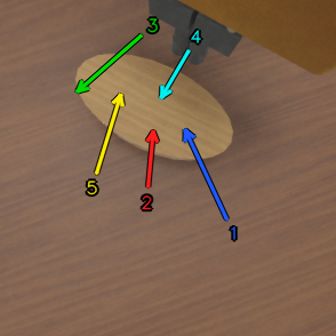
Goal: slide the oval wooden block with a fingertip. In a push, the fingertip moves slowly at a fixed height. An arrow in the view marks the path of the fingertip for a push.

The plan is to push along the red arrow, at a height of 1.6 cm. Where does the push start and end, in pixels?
From (148, 186) to (153, 131)

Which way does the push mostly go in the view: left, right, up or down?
up

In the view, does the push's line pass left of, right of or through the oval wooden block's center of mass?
Through it

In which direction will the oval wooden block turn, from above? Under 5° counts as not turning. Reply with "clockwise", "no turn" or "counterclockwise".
no turn
